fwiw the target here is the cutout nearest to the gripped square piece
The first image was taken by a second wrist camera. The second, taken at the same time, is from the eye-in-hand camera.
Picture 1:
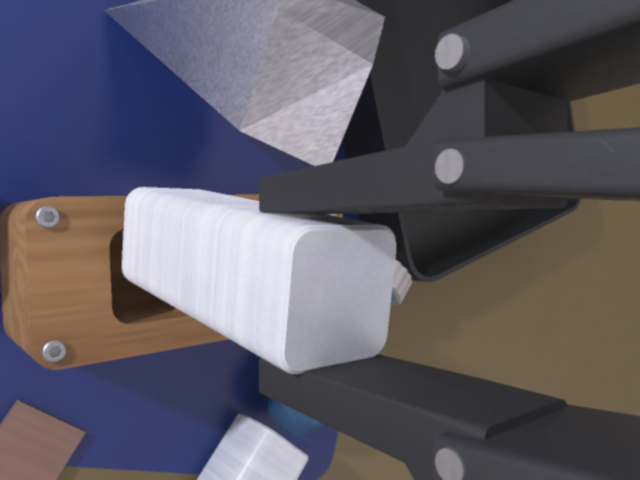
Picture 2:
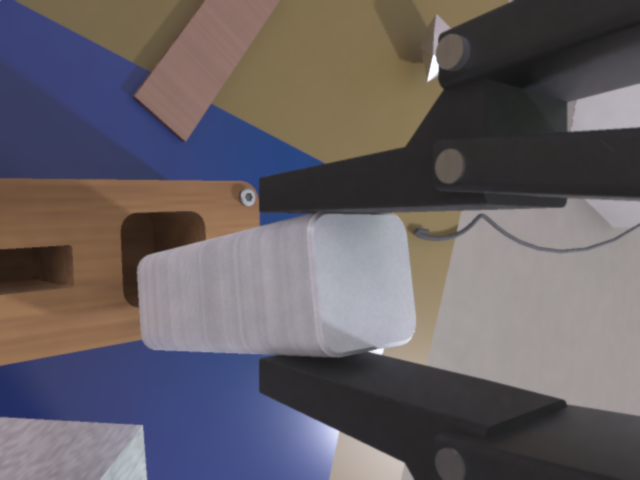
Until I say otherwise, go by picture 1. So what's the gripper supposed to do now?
Tilt the gripped square piece's rear end 8° toward the top of the picture and 3° to the near side, pivoting on its tip. Roll it 3° counterclockwise, as seen from its rear end. Move the gripped square piece 12 mm toward the bottom of the picture and 2 mm to the far side. Then push it straight in.

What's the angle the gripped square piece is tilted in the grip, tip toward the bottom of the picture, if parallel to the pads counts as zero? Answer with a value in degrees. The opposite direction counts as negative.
-8
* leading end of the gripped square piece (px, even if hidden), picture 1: (168, 234)
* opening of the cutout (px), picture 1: (157, 273)
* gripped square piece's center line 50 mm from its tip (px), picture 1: (261, 268)
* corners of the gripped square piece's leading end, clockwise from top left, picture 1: (127, 189), (210, 192), (205, 275), (123, 280)
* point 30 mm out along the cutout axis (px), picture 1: (200, 281)
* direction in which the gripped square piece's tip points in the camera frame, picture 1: [-0.61, -0.14, 0.78]
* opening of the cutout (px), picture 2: (166, 257)
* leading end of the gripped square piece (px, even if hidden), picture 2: (182, 299)
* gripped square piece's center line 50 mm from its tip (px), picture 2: (282, 288)
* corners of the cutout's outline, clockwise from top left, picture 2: (119, 212), (204, 210), (208, 298), (123, 310)
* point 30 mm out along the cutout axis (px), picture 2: (219, 261)
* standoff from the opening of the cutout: 9 mm
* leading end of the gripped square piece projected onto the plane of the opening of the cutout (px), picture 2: (167, 296)
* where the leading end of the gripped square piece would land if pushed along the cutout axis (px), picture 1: (156, 234)
